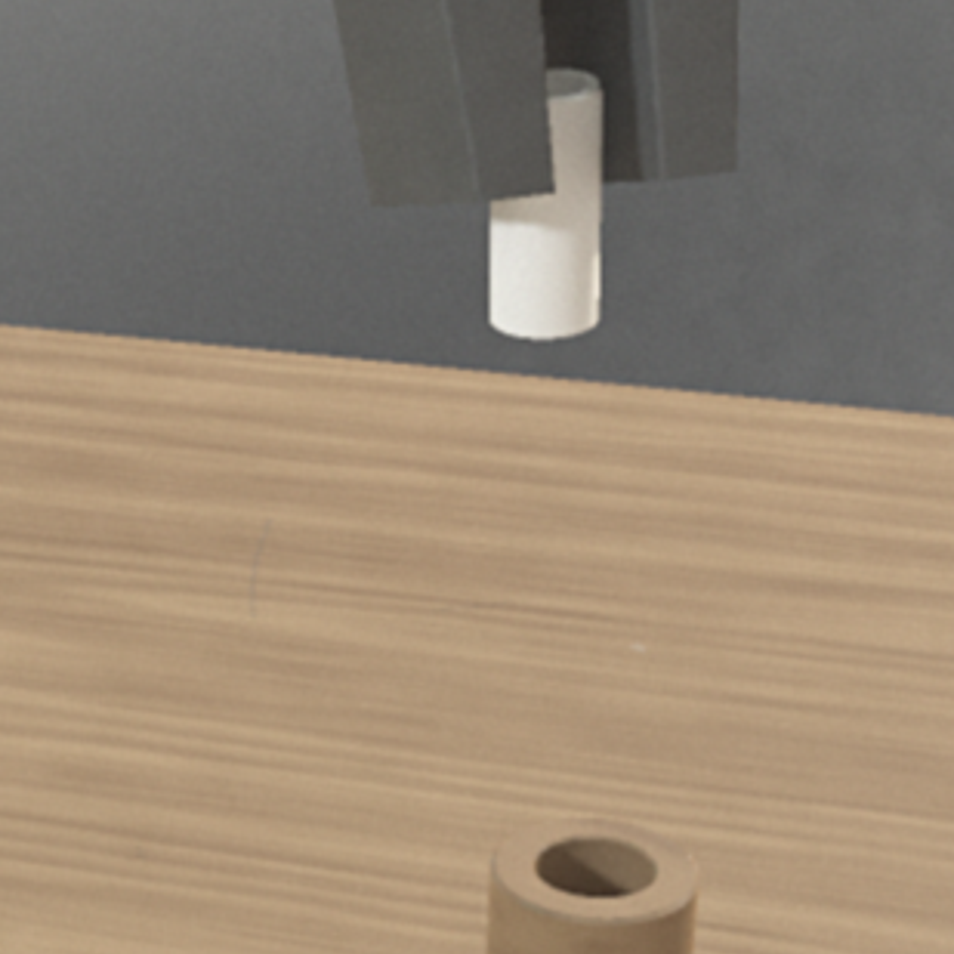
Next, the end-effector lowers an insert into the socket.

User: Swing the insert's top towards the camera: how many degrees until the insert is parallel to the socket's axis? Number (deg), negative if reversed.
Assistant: -1.2

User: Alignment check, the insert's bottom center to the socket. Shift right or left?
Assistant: right

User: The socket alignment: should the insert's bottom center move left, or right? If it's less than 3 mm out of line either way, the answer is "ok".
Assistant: right

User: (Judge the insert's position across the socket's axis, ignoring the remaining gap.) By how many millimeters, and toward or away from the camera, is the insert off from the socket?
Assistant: 4 mm away from the camera.

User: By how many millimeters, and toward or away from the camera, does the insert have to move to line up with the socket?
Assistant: 4 mm toward the camera.

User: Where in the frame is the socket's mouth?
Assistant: (594, 866)

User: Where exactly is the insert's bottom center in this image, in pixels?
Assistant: (543, 318)

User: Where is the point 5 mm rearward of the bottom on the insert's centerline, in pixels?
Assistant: (544, 251)

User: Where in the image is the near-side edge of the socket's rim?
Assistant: (593, 896)

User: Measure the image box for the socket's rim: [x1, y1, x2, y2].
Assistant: [534, 836, 654, 897]

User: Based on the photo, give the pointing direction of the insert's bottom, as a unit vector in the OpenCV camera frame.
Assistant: [0.06, 0.88, 0.47]

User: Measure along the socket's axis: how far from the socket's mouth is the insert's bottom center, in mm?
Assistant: 43 mm

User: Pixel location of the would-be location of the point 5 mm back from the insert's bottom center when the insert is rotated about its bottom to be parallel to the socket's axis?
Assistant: (547, 251)

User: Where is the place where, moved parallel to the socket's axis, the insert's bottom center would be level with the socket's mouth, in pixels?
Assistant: (516, 833)
